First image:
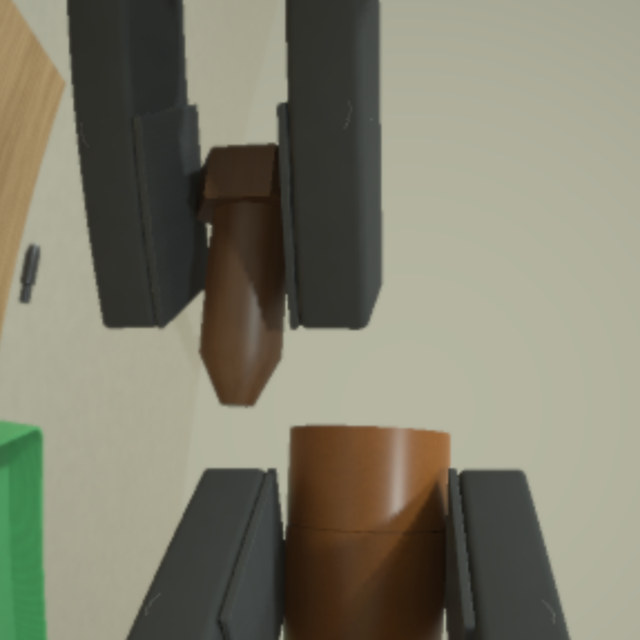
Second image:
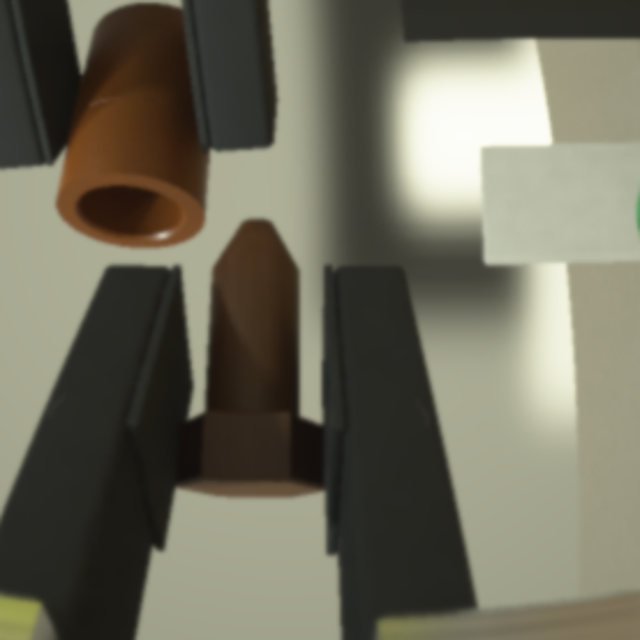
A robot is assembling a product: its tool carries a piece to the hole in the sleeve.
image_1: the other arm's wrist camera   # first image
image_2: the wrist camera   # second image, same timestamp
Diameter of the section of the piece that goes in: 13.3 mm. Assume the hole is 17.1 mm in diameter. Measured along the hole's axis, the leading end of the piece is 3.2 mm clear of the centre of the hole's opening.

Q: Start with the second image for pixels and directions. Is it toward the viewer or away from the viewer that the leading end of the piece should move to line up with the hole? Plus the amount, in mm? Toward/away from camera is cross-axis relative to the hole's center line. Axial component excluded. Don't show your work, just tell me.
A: away, 5.5 mm
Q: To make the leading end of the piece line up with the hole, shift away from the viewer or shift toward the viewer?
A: away
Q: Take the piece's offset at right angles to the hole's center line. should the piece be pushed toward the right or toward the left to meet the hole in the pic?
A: toward the left
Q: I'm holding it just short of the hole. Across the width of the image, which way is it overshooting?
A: To the right.
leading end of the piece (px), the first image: (237, 405)
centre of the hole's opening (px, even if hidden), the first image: (370, 431)
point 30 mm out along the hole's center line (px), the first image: (379, 244)
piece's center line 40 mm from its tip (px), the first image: (258, 169)
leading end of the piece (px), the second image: (257, 226)
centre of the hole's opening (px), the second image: (130, 214)
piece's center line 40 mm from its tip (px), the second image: (250, 488)
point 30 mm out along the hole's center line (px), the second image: (109, 394)
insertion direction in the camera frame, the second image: [0.01, -0.86, 0.51]
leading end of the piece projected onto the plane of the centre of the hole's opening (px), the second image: (258, 208)
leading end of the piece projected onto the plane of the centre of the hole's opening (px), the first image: (235, 425)
